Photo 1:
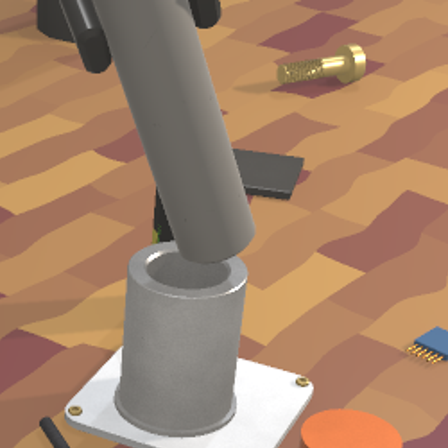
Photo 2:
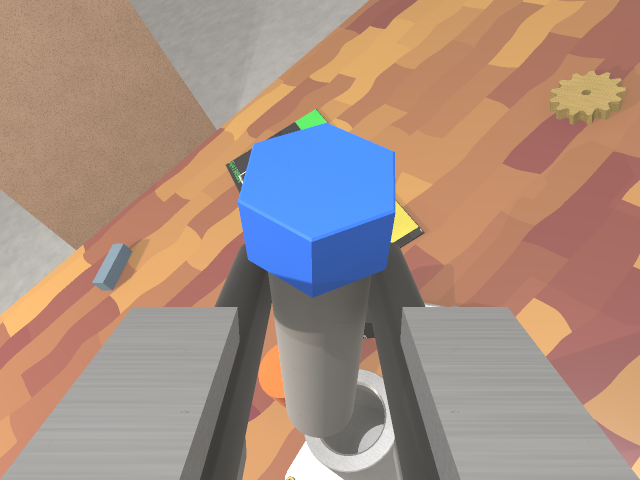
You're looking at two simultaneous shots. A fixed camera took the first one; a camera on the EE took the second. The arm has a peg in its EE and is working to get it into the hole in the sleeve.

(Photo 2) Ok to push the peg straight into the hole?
No. Tilt the peg's back end 21° to the left, pivoting on its tip. Shift the peg 10 mm to the right and 3 mm toward the bottom of the picture. Then guide it straight in.

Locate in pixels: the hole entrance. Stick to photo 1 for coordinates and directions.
(187, 268)

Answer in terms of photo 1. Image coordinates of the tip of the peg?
(218, 243)

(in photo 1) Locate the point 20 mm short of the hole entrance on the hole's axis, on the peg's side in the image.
(192, 219)

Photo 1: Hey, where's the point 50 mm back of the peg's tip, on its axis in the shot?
(180, 126)

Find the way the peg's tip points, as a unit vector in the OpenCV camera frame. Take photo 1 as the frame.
[0.37, 0.73, 0.58]

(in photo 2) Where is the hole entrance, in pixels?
(350, 417)

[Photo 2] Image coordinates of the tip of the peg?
(320, 405)

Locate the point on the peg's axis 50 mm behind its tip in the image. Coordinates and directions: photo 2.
(320, 349)

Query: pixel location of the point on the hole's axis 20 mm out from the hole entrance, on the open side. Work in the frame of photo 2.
(334, 400)

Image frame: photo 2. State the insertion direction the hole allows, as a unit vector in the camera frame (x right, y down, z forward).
[0.36, 0.59, 0.73]

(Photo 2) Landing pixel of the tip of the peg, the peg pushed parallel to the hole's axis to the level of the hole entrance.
(329, 413)

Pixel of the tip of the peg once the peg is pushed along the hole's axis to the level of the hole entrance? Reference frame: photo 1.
(215, 270)
